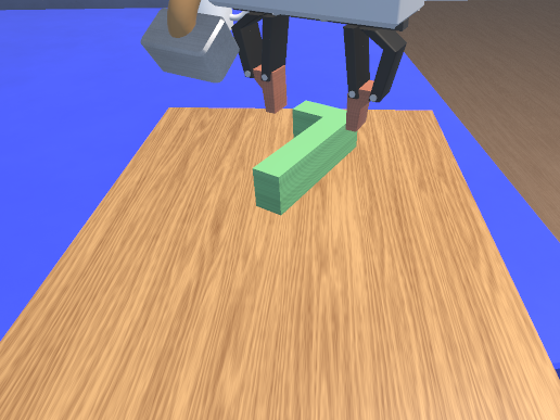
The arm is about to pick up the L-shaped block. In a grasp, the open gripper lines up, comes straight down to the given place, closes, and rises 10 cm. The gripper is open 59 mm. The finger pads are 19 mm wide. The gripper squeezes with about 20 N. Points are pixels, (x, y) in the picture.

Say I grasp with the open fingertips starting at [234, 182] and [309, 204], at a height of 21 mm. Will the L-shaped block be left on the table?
No
